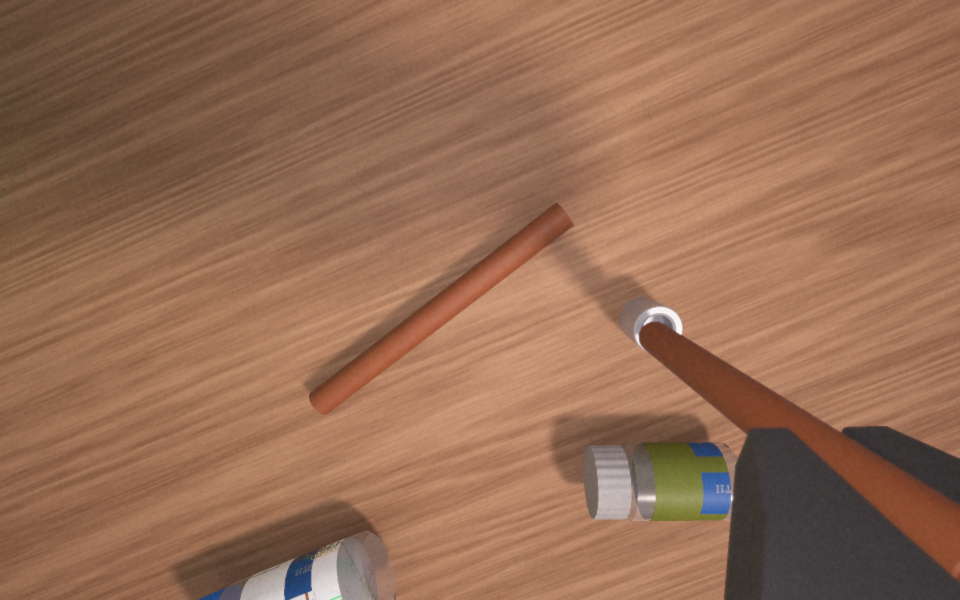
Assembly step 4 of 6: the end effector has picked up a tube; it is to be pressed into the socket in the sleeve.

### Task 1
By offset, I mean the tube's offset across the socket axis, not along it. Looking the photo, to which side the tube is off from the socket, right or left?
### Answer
Left
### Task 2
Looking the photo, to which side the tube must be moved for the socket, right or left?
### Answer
Right
